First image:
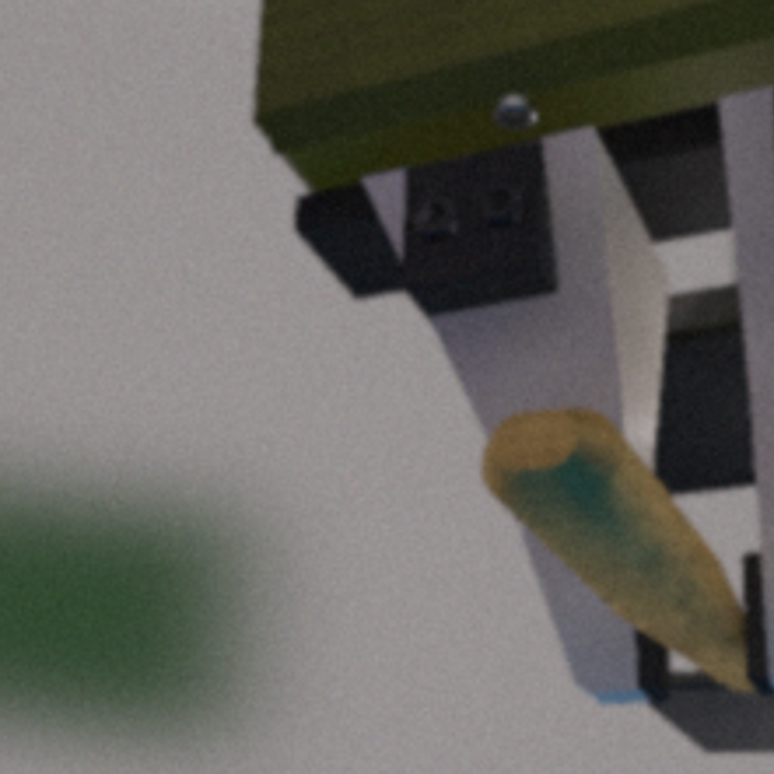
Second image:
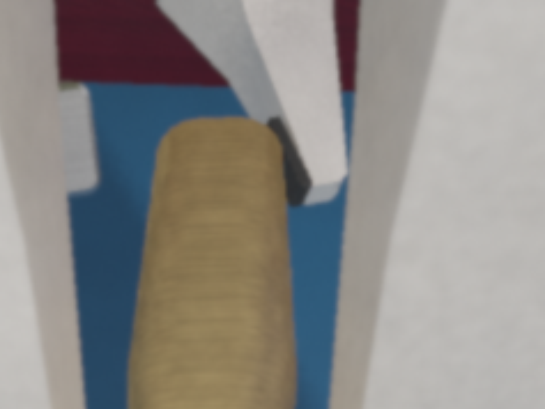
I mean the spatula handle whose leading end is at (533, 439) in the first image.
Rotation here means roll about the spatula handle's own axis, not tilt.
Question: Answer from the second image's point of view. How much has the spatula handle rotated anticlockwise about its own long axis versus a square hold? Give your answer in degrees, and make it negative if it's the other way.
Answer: 3
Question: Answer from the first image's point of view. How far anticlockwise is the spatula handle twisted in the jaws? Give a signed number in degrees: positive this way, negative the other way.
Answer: -3
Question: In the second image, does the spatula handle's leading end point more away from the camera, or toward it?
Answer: Away
